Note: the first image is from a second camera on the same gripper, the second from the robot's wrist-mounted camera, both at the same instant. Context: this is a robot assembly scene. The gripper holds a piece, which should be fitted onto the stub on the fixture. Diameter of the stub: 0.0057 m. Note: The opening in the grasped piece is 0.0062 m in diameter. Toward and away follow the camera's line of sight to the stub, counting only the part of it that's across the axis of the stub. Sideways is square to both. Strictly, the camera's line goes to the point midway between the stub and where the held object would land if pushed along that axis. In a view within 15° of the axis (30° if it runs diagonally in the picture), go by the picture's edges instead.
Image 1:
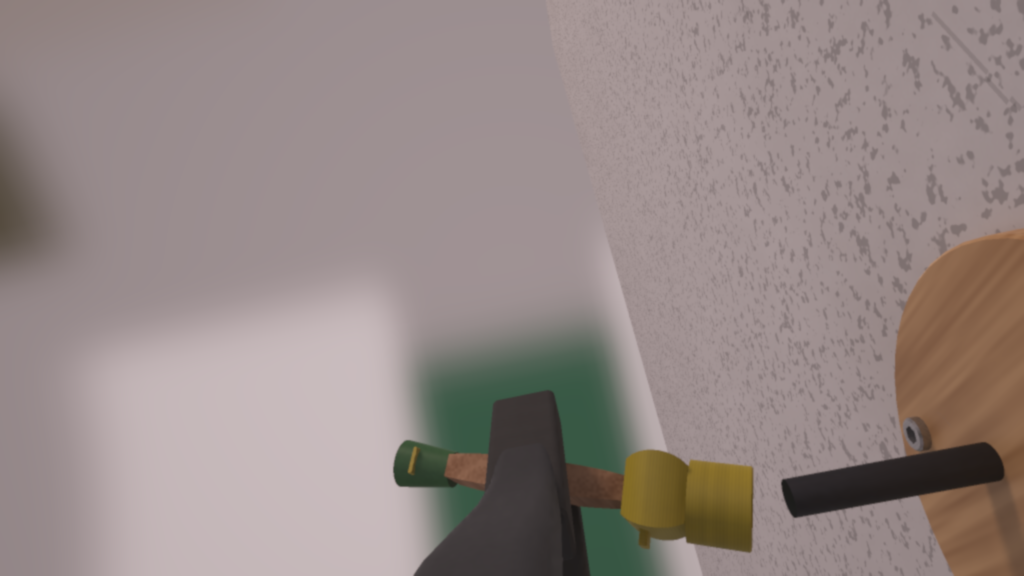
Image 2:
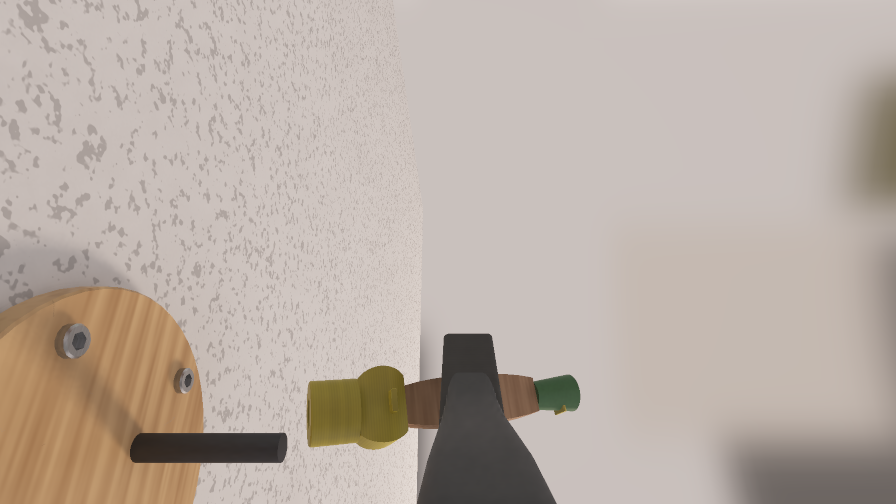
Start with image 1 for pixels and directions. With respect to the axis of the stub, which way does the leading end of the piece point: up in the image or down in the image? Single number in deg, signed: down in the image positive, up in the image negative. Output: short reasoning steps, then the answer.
Leading end at (752, 509)
50 mm back along its center line: (470, 471)
If it were straight, that would be at (453, 564)
The difference has a component of 90.6 px up in the image
At about 5.91 px/mm, that's 90.6 / 5.91 = 15.3 mm
Its back end leans asin(15.3 / 50) = 18° that way, so its leading end points down in the image
Answer: 18
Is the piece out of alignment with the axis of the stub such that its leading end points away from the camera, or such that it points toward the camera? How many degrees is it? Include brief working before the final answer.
If it were straight, the piece would be seen about 79° from end-on
It's seen about 90° from end-on
Its back end leans 90 - 79 = 11° away from the camera, so its leading end points toward the camera
Answer: toward, 11 degrees
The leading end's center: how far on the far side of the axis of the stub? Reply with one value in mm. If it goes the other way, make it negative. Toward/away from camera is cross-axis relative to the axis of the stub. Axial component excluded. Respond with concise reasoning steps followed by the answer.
Image 1: leading end at (752, 509), stub at (788, 498)
Image 2: leading end at (308, 413), stub at (282, 447)
Let g be the gap along the axis, d the offset away from image 1's camera, and s the offset downward in image 1
s ≈ 0.6 mm
In image 1 it looks 5.8 mm out along the axis: 0.97 g + 0.24 d = 5.8
In image 2 it looks -6.6 mm across the axis (down is positive): -0.97 d - 0.24 s = -6.6
Solving: g = 4.3 mm, d = 6.7 mm
Answer: 6.7
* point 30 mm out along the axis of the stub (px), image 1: (593, 534)
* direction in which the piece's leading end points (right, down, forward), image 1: [0.94, 0.02, -0.35]
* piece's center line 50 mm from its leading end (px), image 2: (520, 396)
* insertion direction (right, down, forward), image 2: [-1.00, 0.01, 0.02]
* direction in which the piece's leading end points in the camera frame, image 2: [-0.94, -0.03, -0.34]
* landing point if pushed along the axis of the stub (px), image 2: (288, 413)
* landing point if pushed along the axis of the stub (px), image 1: (779, 504)
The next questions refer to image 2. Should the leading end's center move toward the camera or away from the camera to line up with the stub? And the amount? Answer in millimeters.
toward, 1.2 mm
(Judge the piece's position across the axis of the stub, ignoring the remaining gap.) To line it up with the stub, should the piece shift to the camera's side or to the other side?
the camera's side
